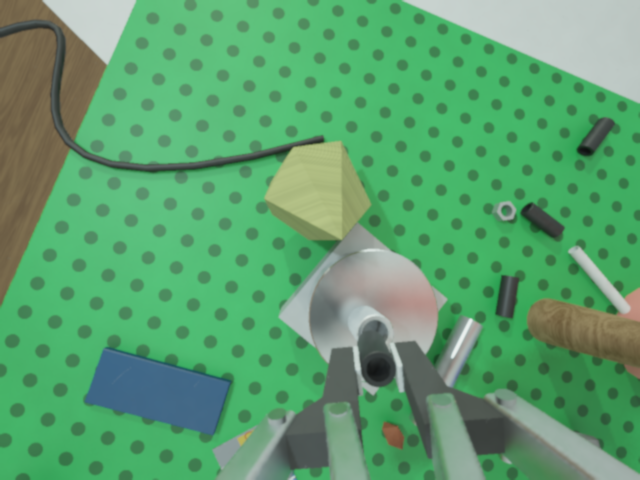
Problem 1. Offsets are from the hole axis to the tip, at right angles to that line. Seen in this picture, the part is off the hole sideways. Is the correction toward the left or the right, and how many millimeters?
Toward the right, 4 mm

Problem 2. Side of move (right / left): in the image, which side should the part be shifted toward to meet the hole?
Right

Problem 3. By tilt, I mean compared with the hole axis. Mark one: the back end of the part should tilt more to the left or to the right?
right

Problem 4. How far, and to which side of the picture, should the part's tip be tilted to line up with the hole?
8° to the left

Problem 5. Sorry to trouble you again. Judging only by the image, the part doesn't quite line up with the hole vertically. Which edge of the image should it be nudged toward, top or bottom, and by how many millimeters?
Top, 2 mm
